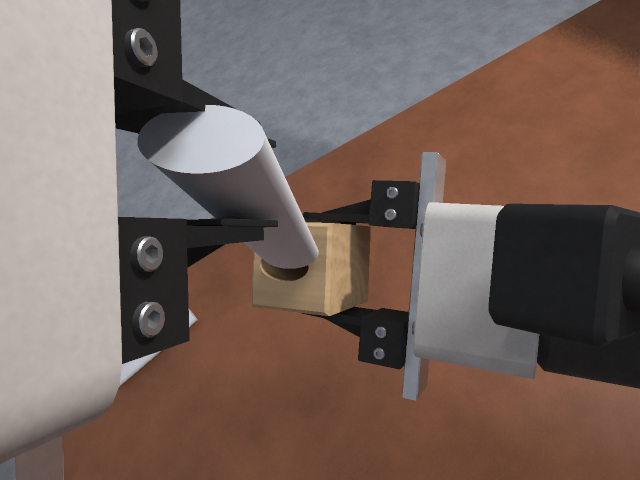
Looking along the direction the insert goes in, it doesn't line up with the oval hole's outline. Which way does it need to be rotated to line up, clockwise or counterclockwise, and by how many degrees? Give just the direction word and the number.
clockwise 3.5
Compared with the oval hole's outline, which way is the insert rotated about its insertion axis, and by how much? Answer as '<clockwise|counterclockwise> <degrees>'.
counterclockwise 3.5
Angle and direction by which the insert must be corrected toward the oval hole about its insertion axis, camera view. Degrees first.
3.5° clockwise
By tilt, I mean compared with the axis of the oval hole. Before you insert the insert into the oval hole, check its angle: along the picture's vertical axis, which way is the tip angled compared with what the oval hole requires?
Down
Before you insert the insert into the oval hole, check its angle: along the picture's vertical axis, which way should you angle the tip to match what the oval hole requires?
Up
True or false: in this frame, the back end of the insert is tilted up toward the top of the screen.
True
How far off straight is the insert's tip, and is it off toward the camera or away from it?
20.2°, away from the camera
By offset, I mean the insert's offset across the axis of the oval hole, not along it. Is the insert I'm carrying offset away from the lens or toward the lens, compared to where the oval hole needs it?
It's offset toward the lens.
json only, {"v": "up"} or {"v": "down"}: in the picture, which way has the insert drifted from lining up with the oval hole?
{"v": "up"}
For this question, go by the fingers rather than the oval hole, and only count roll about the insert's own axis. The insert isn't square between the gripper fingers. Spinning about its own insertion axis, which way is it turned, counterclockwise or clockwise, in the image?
clockwise
